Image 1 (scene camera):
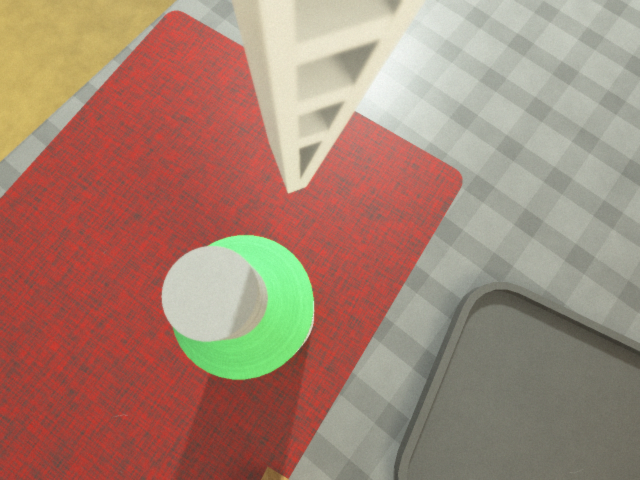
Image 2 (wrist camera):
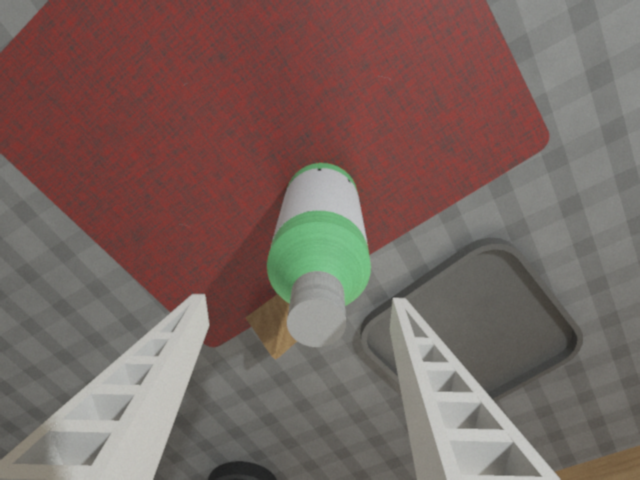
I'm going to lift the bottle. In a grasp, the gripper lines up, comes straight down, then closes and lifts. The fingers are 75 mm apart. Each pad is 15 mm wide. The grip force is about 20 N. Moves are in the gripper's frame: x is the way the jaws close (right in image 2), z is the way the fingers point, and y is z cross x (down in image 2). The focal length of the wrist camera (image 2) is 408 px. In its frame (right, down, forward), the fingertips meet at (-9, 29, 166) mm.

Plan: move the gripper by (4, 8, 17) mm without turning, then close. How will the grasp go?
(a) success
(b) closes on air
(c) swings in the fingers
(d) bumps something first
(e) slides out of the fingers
b

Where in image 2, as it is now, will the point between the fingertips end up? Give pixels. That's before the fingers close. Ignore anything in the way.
(310, 304)

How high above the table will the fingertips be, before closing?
174 mm
